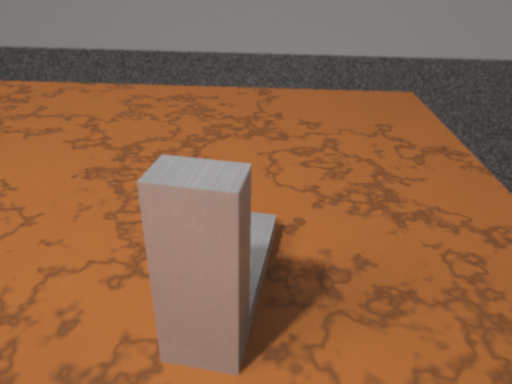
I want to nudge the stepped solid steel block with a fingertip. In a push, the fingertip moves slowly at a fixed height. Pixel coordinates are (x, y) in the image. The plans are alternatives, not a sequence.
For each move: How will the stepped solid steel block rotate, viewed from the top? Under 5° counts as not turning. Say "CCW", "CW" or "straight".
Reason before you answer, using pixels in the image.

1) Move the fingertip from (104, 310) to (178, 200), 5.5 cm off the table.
Center of mass: (215, 267)
Looking along the push, its line passes 0.8 cm left of the center of mass.
Pushing on the left turns it clockwise.
Answer: CW

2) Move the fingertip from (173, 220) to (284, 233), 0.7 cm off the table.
Center of mass: (215, 267)
Looking along the push, its line passes 4.9 cm left of the center of mass.
Pushing on the left turns it clockwise.
Answer: CW

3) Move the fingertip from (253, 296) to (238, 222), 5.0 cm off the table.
Center of mass: (215, 267)
Looking along the push, its line passes 0.7 cm right of the center of mass.
Pushing on the right turns it counterclockwise.
Answer: CCW
